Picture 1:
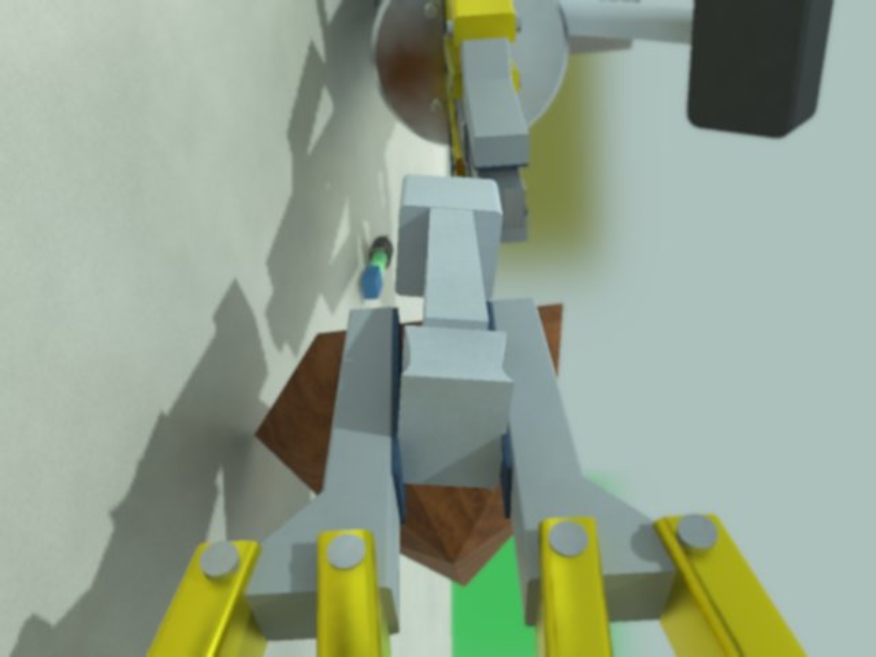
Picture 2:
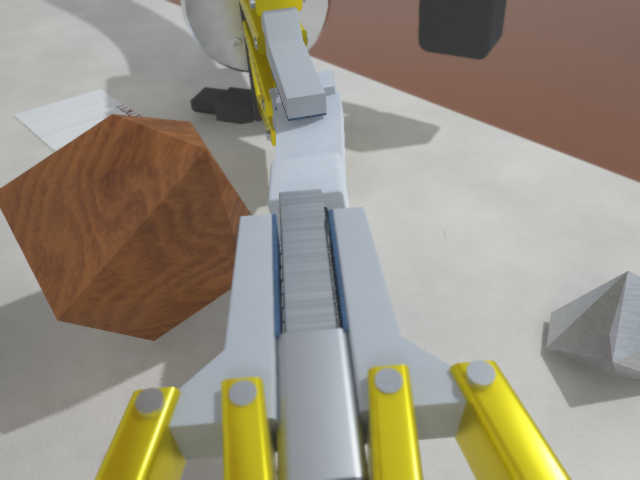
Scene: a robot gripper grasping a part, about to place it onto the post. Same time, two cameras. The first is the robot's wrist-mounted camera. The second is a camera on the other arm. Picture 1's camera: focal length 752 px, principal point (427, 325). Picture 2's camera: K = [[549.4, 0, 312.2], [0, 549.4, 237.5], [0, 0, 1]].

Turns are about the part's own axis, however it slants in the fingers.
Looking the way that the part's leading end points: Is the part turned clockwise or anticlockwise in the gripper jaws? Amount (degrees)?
8° clockwise

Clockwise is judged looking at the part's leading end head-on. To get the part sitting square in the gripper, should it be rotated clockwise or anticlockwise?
clockwise

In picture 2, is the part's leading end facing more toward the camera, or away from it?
toward
